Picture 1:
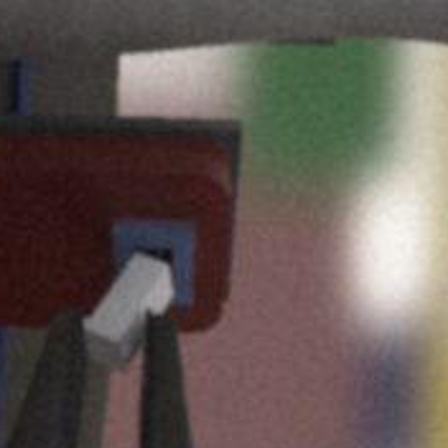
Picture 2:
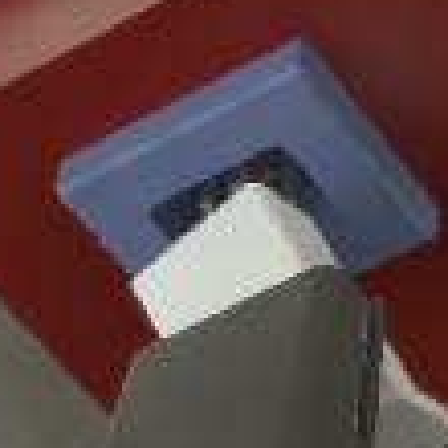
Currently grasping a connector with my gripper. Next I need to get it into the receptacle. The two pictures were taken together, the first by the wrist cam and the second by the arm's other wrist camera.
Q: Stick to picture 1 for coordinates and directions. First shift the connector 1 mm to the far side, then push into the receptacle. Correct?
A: No. Tilt the connector's rear end 26.3° right and 20.3° to the near side, pivoting on its tip. Then make that move, and slide it straight in.
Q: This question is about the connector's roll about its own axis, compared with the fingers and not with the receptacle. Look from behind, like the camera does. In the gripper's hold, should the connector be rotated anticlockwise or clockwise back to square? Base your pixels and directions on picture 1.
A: It should be rotated clockwise by 6.6 degrees.
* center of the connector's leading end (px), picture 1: (155, 273)
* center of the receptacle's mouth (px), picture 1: (152, 269)
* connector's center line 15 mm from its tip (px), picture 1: (115, 332)
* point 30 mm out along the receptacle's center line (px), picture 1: (145, 376)
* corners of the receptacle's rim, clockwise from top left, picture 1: (132, 246), (173, 248), (172, 291), (133, 290)
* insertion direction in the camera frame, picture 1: [-0.01, -0.61, 0.79]
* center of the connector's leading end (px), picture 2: (220, 248)
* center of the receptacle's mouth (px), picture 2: (246, 218)
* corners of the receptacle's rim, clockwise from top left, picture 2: (142, 211), (281, 140), (349, 225), (213, 292)
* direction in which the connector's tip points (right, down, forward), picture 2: [-0.50, -0.70, 0.52]
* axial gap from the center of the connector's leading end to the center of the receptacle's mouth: 3 mm
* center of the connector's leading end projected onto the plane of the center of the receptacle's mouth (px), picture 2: (225, 220)
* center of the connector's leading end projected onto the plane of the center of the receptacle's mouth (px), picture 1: (155, 264)
